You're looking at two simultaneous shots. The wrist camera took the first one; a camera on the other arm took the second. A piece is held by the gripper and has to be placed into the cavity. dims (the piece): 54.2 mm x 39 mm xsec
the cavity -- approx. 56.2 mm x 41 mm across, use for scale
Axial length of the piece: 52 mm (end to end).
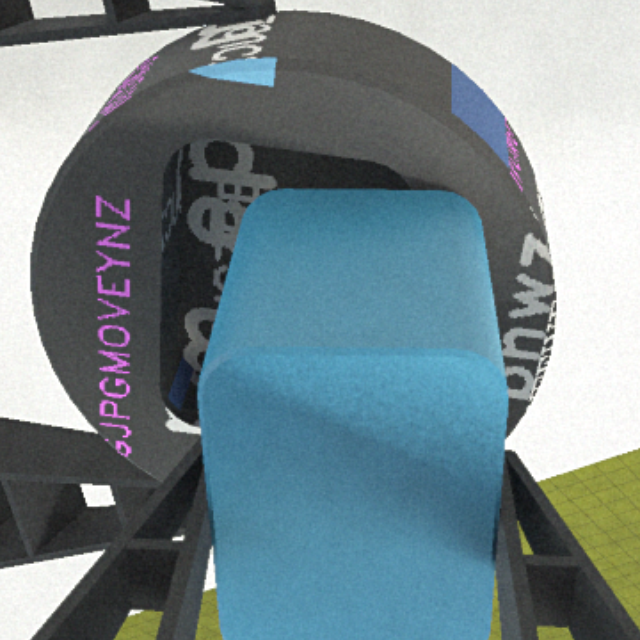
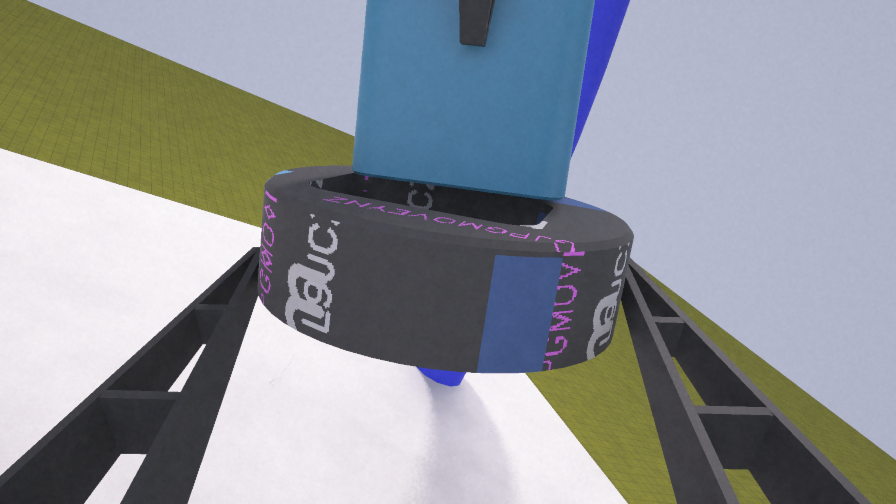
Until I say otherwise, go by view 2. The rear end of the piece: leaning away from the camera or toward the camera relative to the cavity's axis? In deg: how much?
2.5 degrees away
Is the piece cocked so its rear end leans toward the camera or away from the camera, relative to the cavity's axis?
away
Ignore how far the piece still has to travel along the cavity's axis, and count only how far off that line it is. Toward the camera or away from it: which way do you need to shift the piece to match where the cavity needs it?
Toward
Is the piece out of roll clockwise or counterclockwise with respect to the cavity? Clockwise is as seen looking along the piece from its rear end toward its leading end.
counterclockwise
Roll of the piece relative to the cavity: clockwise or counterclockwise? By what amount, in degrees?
6.8 degrees counterclockwise
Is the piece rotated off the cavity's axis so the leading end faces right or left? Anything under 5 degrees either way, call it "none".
none
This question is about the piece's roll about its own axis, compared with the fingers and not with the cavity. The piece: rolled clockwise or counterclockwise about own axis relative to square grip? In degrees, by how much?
2.4 degrees counterclockwise
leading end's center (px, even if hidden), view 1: [362, 337]
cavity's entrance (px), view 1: [280, 305]
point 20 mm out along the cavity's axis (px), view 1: [265, 367]
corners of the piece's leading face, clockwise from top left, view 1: [243, 190], [480, 193], [465, 464], [260, 462]
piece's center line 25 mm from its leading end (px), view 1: [358, 417]
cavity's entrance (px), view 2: [436, 195]
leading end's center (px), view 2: [462, 181]
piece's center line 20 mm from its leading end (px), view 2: [471, 106]
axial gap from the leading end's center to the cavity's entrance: 2.5 mm
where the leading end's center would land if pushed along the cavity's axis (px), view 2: [461, 190]
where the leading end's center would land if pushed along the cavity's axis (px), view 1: [363, 330]
